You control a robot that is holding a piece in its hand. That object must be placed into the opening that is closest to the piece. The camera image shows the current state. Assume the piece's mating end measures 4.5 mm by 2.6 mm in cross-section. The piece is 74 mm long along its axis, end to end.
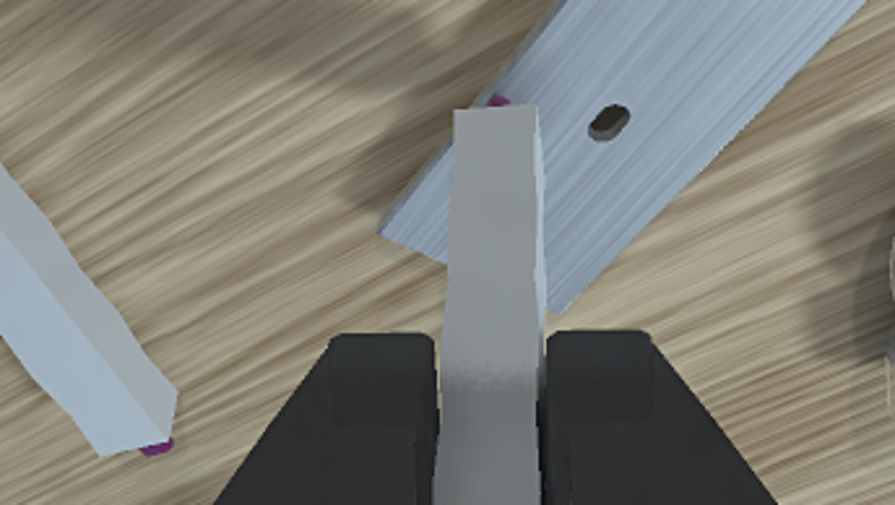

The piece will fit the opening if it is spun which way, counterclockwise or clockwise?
clockwise
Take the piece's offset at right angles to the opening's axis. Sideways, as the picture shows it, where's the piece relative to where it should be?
Too far left
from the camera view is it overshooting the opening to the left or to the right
to the left
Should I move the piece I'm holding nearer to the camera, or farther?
I should move it farther.
